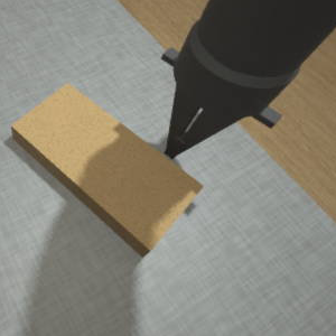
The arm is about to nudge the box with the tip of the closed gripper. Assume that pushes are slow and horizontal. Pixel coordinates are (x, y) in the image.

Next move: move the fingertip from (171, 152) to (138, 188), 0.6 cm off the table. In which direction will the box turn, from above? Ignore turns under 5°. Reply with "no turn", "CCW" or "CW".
CW
